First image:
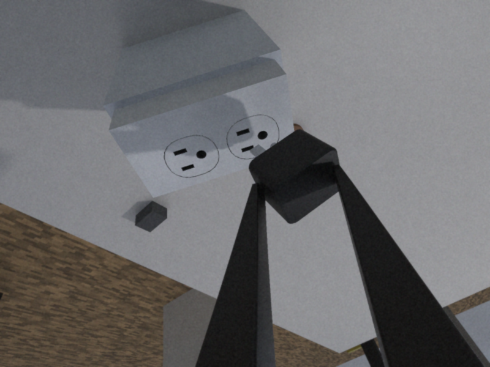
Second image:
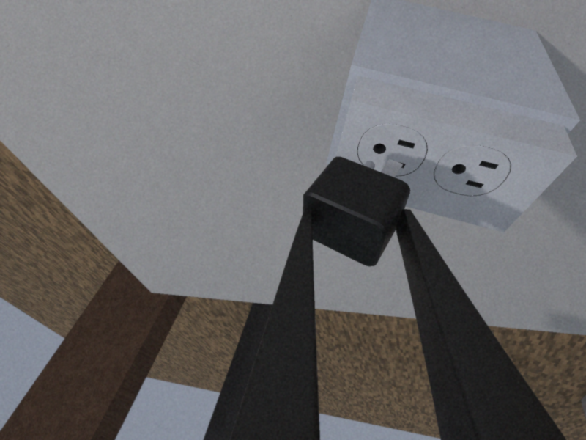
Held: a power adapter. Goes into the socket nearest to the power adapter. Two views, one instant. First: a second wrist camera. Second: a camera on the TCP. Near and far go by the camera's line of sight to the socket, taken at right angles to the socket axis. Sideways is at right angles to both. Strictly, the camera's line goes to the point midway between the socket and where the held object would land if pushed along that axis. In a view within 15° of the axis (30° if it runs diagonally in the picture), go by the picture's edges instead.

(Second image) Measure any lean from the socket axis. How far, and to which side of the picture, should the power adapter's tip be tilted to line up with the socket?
18.2° to the left

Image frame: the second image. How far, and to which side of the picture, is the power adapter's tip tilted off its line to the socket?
18.2° to the right

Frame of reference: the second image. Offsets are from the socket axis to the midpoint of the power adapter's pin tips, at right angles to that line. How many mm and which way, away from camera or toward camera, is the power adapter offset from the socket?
1 mm toward the camera.

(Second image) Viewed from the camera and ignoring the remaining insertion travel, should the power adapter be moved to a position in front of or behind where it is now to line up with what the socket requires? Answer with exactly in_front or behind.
behind

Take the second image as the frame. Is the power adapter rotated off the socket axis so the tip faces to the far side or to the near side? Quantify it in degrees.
Near side, 0.1°

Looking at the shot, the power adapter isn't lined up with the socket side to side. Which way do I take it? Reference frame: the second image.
Right

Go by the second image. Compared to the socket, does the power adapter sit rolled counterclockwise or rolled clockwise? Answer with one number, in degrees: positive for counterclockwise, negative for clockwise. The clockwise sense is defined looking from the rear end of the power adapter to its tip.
6.9
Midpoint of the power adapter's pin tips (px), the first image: (264, 151)
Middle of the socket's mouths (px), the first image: (253, 138)
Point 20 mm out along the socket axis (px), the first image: (261, 157)
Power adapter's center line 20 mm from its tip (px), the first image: (284, 166)
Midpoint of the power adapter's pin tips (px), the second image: (382, 168)
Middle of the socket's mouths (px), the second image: (391, 151)
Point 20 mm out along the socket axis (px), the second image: (388, 178)
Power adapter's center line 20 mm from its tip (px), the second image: (364, 195)
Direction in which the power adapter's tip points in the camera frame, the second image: [0.53, -0.66, 0.53]
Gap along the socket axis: 15 mm
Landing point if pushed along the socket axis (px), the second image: (385, 148)
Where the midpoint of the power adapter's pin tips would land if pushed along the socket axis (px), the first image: (258, 137)
